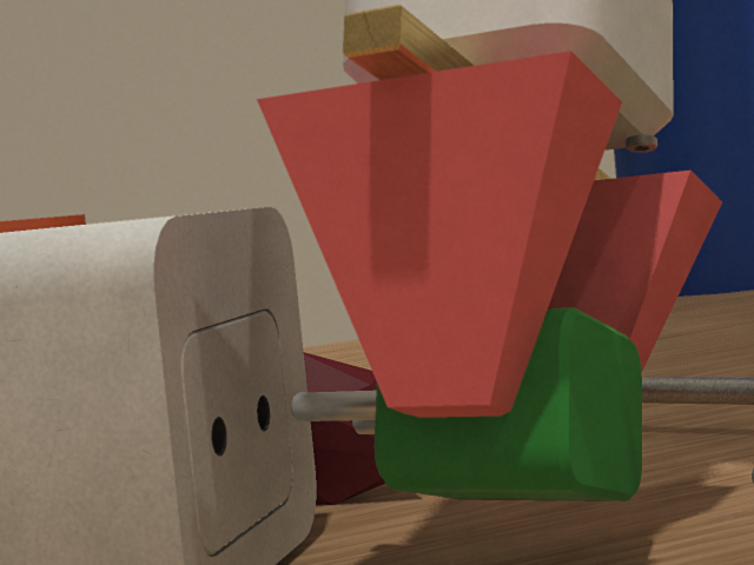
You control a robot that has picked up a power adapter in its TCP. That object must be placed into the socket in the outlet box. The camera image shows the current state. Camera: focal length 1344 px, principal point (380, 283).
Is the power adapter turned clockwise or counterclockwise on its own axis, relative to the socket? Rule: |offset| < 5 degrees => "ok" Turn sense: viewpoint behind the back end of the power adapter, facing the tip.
Clockwise

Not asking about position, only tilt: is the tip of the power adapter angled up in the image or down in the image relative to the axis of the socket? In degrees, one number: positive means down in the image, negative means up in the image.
-1

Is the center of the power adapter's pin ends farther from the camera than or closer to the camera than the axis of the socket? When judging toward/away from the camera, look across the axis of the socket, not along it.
Farther

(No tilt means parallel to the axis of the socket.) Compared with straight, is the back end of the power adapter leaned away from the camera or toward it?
Toward the camera

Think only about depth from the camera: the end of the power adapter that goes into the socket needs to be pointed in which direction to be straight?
Toward the camera

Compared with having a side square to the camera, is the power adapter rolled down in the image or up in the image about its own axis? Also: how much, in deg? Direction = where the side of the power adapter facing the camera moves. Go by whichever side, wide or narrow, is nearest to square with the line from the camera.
Up, 7 degrees
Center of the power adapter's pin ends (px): (328, 414)
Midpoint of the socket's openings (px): (242, 424)
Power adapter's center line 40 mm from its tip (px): (566, 409)
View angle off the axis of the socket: 68 degrees
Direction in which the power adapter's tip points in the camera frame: [-0.88, 0.06, 0.47]
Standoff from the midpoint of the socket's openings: 12 mm
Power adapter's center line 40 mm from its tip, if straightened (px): (580, 401)
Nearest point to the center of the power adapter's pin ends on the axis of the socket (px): (313, 420)
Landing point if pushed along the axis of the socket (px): (259, 417)
